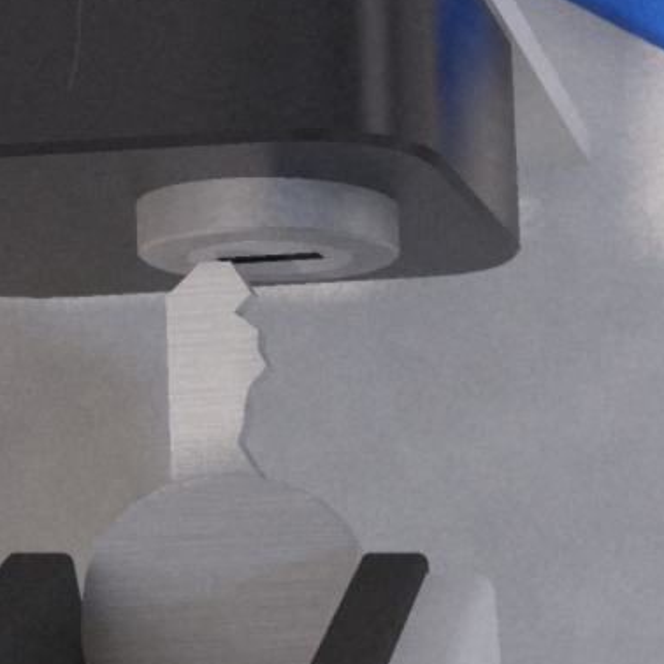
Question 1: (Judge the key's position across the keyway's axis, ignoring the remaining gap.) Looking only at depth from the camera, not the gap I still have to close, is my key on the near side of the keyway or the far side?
It's on the near side.
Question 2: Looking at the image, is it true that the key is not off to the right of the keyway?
Yes
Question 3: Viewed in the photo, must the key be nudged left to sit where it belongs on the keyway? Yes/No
No
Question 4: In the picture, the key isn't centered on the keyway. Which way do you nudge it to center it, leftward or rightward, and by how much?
Rightward, 5 mm
